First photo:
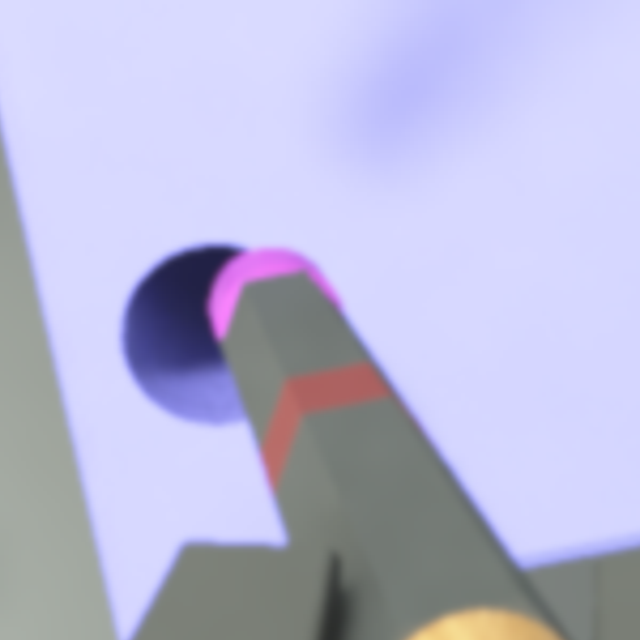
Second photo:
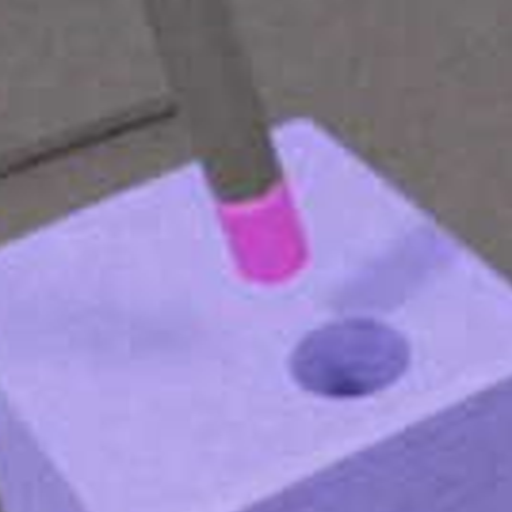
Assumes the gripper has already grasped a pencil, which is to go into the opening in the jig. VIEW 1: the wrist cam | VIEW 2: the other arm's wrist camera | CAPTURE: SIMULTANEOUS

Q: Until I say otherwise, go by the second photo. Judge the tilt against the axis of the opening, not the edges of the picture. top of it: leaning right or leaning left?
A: left
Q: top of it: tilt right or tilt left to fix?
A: right
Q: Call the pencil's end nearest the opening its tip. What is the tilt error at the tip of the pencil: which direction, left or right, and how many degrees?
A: Right, 8°
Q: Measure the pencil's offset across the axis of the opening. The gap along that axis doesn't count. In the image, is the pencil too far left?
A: Yes
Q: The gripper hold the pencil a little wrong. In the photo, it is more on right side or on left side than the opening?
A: Left side
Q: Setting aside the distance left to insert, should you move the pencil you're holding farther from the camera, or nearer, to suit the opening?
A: Nearer
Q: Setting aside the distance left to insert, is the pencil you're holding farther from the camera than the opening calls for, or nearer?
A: Farther
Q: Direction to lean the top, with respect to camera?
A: Toward the camera.
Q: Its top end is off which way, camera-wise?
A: Away from the camera.
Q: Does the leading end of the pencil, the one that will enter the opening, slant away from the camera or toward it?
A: toward
